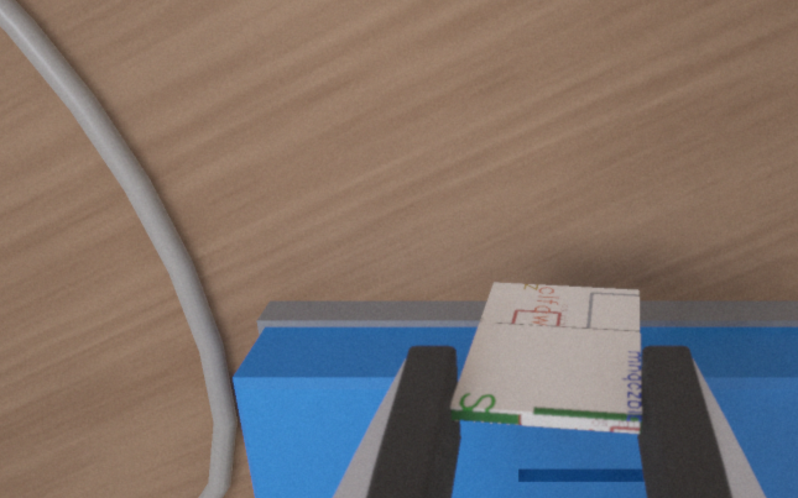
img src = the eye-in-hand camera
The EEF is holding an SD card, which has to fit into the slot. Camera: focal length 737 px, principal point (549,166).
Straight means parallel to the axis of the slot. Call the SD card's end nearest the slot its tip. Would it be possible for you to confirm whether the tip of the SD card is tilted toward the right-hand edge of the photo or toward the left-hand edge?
It is tilted toward the right-hand edge.
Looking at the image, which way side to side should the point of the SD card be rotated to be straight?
Left
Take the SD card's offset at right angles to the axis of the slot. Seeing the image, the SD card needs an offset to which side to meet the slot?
The right
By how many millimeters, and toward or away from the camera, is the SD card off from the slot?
42.8 mm toward the camera.
